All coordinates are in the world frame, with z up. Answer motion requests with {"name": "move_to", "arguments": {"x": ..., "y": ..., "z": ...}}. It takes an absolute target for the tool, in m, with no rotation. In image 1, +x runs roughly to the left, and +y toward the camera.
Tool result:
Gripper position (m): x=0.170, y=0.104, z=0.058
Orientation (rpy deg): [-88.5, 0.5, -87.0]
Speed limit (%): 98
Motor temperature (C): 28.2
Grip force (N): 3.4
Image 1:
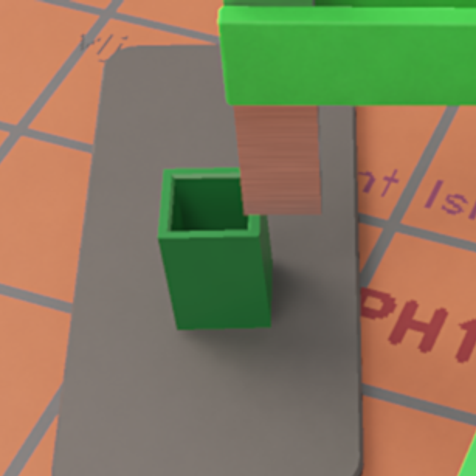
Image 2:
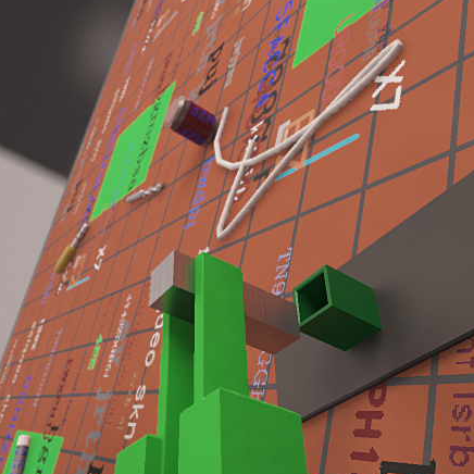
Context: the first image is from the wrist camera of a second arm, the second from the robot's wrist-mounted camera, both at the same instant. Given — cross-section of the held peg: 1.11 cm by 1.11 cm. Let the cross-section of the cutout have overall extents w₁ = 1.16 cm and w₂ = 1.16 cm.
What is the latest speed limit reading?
98%
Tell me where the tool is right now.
x=0.170, y=0.104, z=0.058
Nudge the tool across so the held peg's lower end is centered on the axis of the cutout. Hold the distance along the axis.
{"name": "move_to", "arguments": {"x": 0.182, "y": 0.100, "z": 0.058}}
